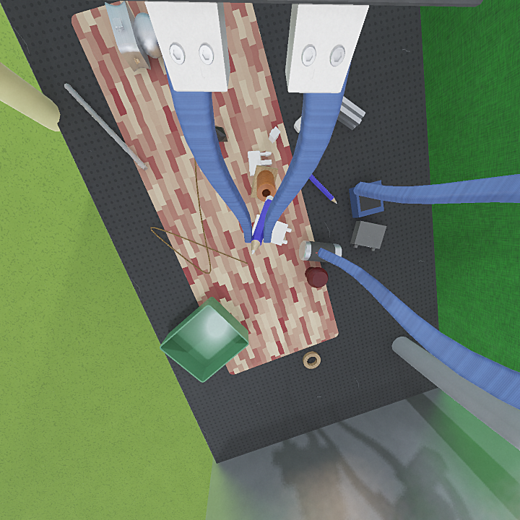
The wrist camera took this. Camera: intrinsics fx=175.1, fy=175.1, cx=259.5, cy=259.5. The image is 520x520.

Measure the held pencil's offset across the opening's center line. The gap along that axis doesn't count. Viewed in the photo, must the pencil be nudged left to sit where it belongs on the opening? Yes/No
Yes
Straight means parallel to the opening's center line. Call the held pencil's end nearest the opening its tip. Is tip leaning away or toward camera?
away
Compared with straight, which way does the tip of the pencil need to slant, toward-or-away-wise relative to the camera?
Toward the camera
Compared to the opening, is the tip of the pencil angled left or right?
Right.
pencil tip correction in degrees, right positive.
-10.4
